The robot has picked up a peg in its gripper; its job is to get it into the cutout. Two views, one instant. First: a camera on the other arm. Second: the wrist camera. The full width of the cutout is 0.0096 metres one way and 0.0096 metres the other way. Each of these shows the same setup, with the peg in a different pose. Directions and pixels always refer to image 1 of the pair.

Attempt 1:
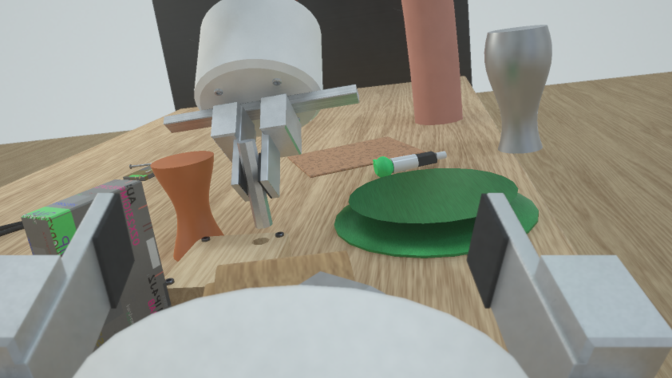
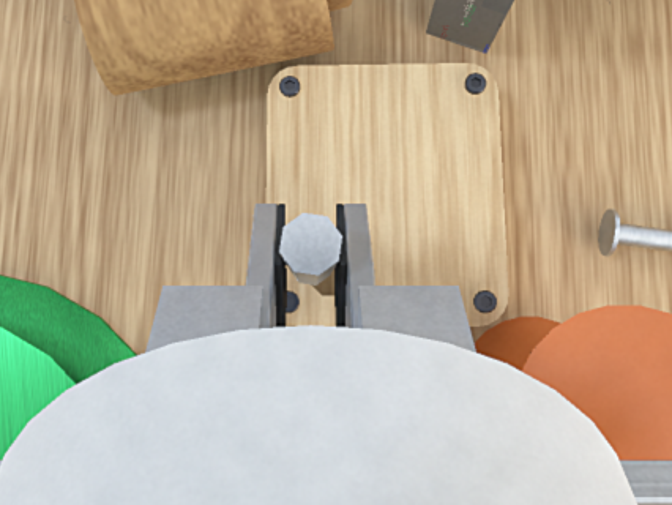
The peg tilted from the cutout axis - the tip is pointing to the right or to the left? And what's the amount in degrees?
2.1 deg right
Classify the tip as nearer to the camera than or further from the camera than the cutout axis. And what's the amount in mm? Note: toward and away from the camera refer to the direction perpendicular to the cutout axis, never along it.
3 mm nearer
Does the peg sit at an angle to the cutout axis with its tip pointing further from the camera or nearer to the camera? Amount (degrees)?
2.1 deg nearer

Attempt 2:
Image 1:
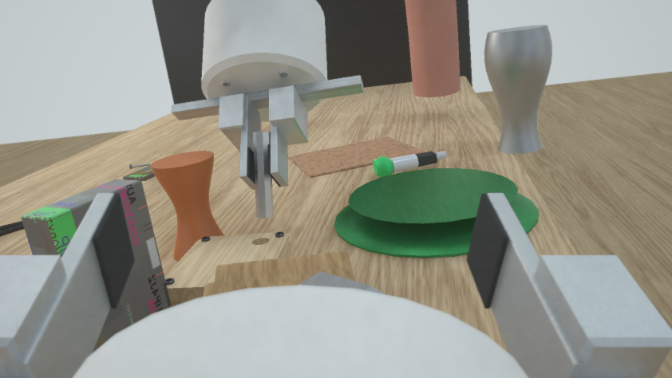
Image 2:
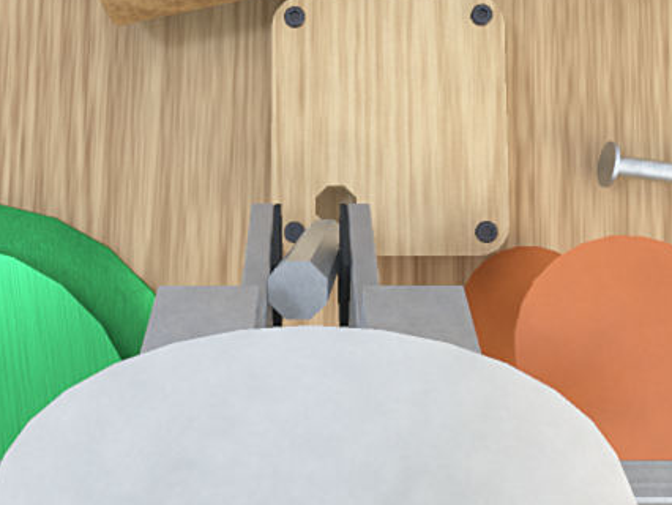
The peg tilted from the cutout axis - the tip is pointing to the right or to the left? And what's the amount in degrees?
7.4 deg left
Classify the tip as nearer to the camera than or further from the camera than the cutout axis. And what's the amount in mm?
7 mm further
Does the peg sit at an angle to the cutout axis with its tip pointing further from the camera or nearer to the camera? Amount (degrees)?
8.6 deg nearer
